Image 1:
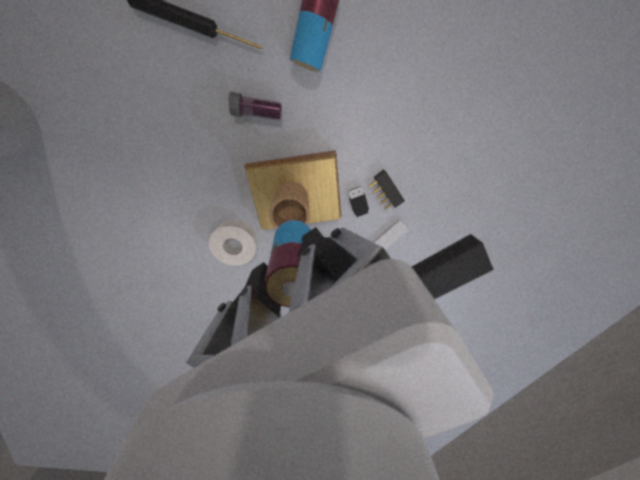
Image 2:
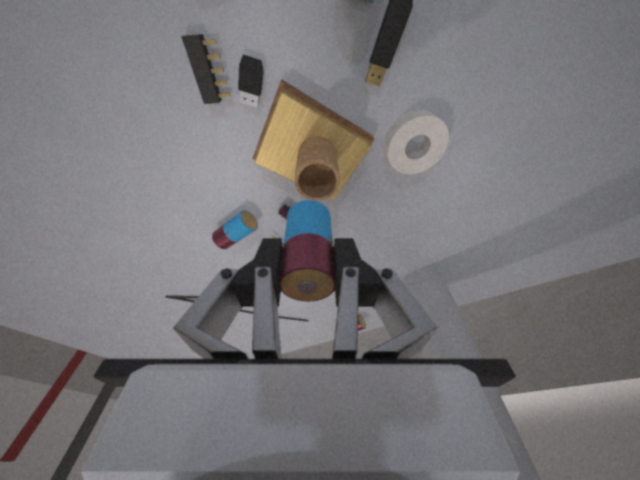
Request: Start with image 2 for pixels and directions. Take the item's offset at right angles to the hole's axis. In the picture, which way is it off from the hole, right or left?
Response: left
